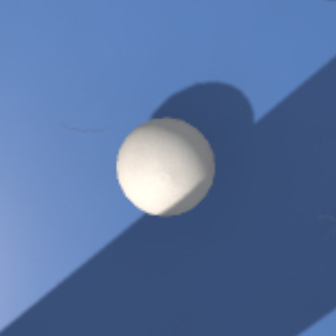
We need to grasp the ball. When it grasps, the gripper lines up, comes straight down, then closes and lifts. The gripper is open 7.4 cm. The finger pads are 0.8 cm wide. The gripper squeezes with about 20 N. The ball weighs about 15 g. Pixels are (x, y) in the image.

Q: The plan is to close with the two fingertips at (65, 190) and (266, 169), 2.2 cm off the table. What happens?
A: It's held firmly, and lifts cleanly.
